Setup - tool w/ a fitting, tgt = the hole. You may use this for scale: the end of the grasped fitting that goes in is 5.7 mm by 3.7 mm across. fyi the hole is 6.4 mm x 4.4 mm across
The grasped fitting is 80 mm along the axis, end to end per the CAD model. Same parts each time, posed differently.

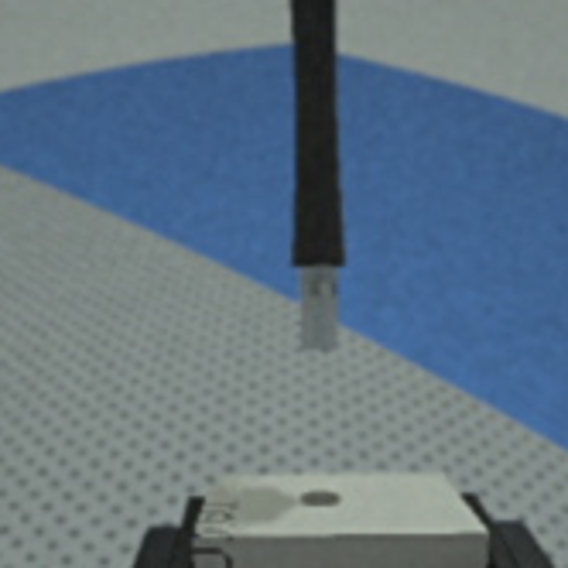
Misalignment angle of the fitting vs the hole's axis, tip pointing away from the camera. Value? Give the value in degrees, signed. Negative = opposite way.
0
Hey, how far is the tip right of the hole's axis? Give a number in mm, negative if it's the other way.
0.0
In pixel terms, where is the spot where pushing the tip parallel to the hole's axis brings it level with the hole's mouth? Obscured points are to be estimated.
(319, 498)
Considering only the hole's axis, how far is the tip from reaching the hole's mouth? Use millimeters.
15.9 mm

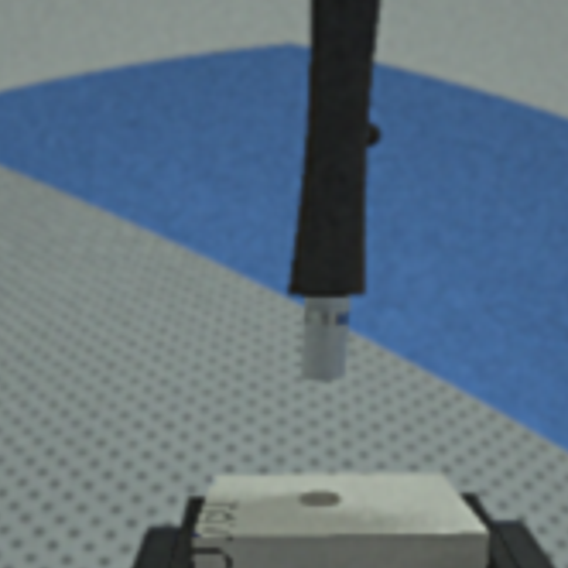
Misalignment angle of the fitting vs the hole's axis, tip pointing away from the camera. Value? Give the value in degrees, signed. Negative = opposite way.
3
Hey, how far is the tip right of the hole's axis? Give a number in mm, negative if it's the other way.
0.4
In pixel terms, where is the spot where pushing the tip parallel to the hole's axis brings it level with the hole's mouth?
(323, 502)
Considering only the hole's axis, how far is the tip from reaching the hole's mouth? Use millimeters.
13.1 mm

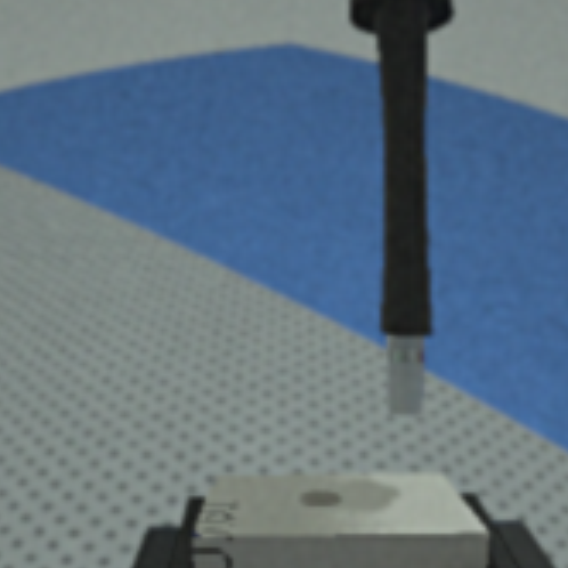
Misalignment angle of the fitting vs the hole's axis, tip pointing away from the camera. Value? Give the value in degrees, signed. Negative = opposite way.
0
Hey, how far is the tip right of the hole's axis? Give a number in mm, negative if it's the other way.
9.0
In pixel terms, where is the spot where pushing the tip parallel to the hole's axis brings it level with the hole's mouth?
(403, 490)
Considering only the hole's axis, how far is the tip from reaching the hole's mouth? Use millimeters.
8.9 mm

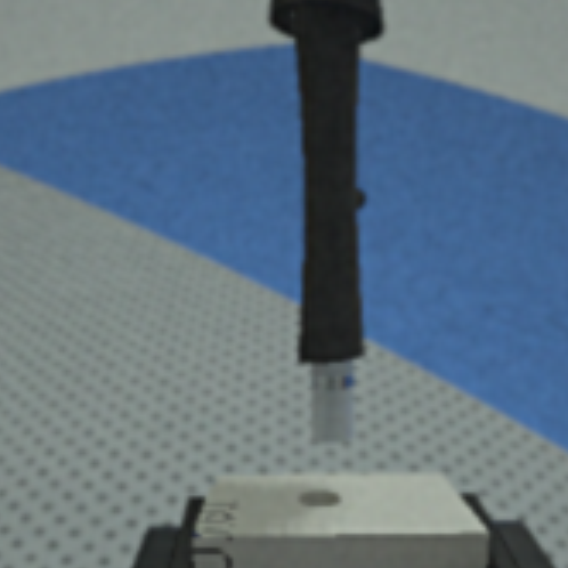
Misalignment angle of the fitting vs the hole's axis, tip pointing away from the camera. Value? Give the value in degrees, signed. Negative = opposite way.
0
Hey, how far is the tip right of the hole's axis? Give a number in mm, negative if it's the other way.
1.4
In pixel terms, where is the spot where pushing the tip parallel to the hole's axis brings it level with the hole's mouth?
(332, 499)
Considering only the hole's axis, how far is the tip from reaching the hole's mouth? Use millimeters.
6.5 mm

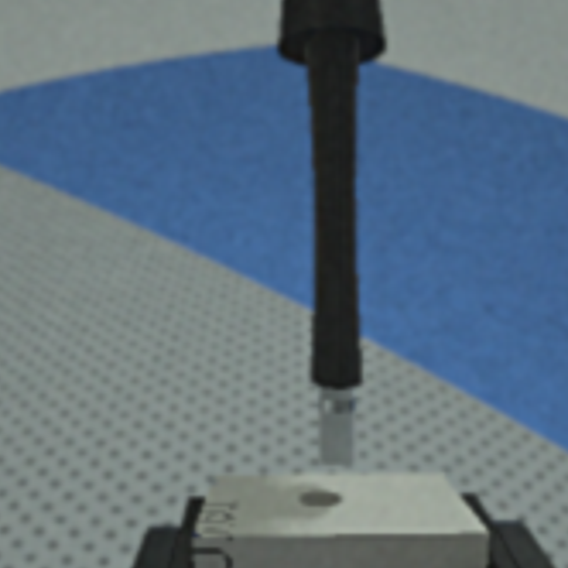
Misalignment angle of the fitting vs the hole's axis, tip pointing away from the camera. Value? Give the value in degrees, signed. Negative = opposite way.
0
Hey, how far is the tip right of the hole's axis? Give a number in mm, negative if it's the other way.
1.8
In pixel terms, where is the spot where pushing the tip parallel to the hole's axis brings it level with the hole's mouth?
(336, 497)
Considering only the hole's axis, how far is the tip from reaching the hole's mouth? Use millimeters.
4.0 mm

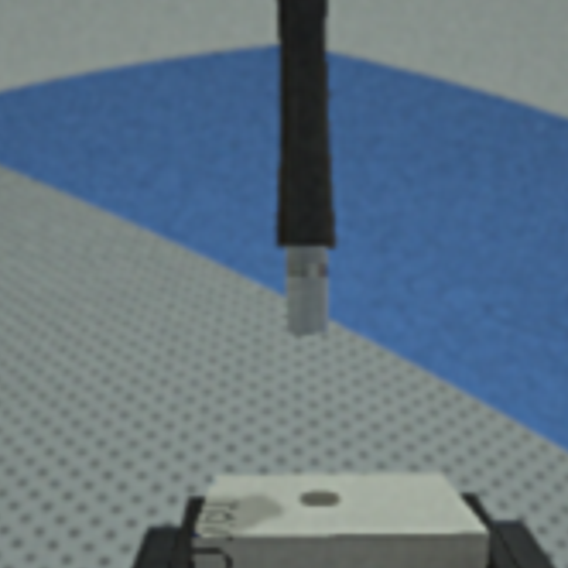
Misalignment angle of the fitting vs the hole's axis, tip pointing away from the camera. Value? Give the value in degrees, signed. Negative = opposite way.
0
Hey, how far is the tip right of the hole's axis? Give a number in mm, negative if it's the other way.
-1.1
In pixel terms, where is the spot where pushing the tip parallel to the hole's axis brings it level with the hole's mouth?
(309, 507)
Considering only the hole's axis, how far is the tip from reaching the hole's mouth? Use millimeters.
17.7 mm

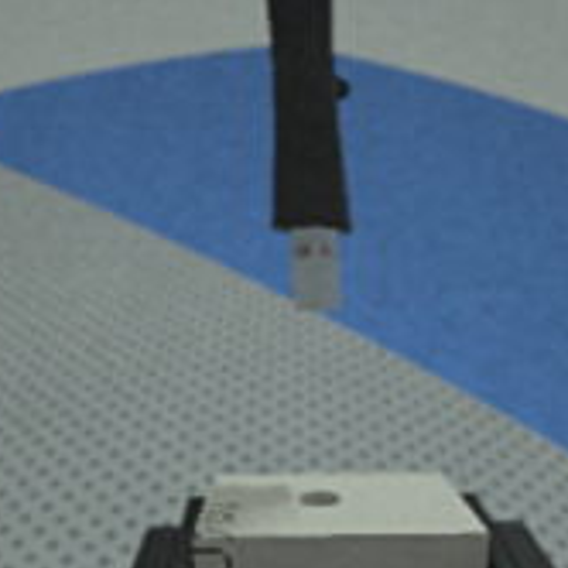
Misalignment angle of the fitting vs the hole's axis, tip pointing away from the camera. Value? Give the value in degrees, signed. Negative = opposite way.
-2
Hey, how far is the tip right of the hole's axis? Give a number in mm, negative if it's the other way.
0.0
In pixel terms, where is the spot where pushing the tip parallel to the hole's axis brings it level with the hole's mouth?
(319, 494)
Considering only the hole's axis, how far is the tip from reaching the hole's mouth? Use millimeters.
19.7 mm

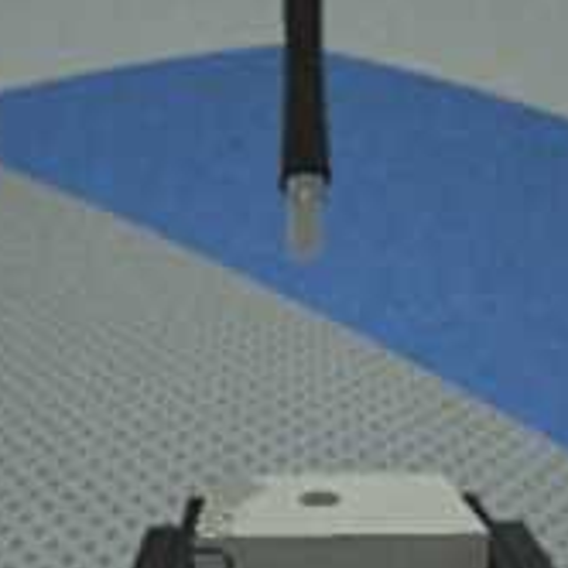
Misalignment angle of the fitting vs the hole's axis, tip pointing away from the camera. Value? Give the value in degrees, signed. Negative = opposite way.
-10
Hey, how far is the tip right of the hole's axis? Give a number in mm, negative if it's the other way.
-1.3
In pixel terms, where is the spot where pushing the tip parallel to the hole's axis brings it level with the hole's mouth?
(308, 483)
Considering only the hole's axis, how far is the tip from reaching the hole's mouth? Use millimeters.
25.7 mm
